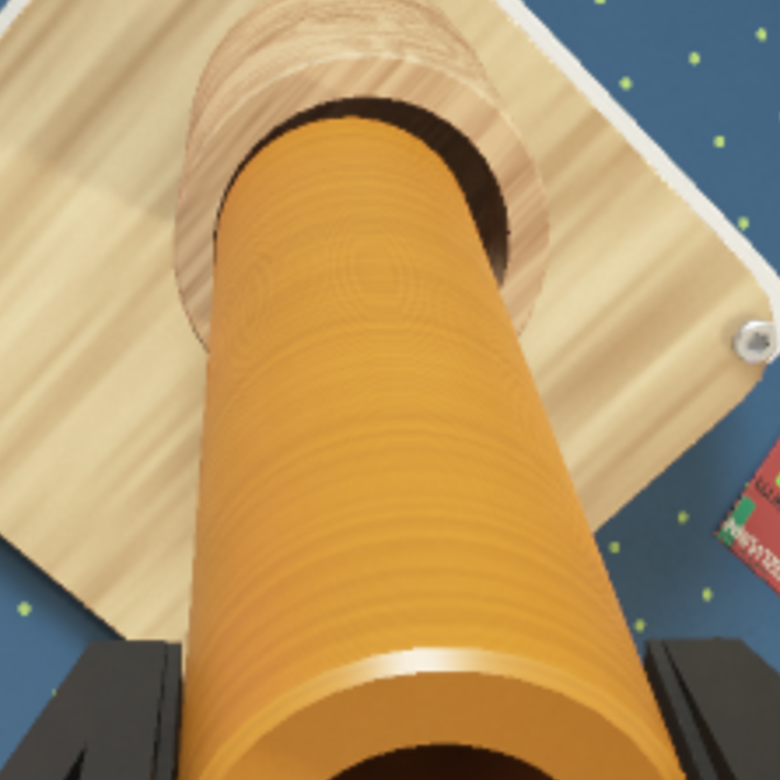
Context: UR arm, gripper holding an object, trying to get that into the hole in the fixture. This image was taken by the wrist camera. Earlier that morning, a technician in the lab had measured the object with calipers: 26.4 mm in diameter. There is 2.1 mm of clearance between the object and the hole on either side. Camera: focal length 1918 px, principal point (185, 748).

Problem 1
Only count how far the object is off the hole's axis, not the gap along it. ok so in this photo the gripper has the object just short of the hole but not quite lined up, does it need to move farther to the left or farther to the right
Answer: farther to the right
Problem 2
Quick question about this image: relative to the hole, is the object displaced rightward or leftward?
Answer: It's displaced leftward.
